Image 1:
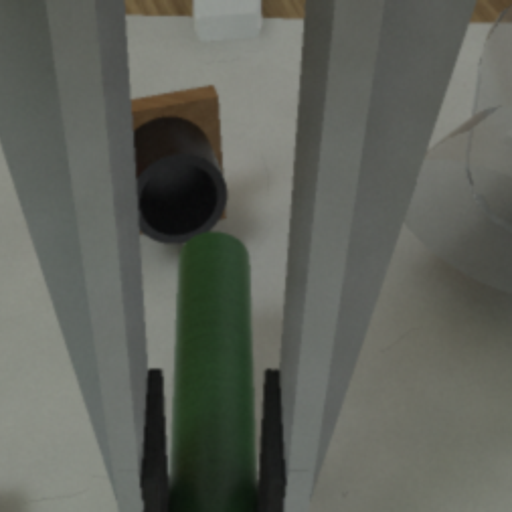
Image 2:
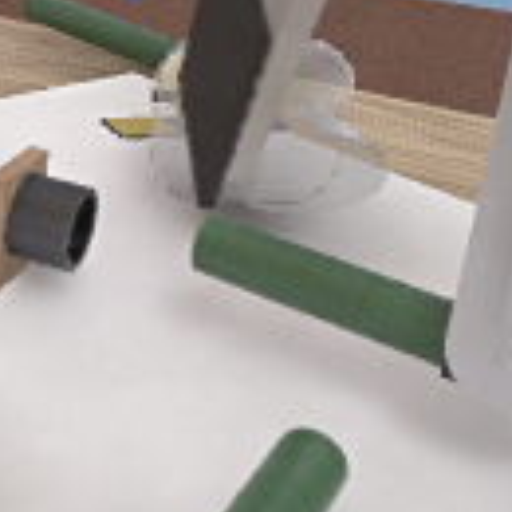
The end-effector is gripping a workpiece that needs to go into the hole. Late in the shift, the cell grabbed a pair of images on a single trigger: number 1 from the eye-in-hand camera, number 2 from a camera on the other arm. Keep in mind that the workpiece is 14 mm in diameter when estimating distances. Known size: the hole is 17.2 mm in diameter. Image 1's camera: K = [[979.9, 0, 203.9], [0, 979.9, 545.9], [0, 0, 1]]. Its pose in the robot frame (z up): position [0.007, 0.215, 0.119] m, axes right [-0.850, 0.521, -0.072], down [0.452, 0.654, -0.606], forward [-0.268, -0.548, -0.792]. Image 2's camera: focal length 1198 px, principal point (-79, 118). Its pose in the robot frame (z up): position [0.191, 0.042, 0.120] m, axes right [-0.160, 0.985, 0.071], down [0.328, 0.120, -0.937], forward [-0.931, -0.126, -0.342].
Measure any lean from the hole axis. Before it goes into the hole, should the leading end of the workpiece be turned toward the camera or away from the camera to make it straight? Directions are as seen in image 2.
toward
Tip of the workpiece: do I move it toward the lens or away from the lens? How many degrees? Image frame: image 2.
Toward the lens, 11.1°
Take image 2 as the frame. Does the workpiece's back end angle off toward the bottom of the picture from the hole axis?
yes
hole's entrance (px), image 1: (178, 200)
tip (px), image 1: (214, 262)
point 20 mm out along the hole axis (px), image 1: (197, 255)
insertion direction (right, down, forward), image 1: [-0.20, -0.77, 0.61]
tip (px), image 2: (206, 242)
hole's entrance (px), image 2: (81, 230)
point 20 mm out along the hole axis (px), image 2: (160, 252)
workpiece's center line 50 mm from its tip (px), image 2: (421, 324)
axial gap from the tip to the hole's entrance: 30 mm
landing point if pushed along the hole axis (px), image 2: (86, 209)
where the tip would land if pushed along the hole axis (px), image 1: (184, 179)
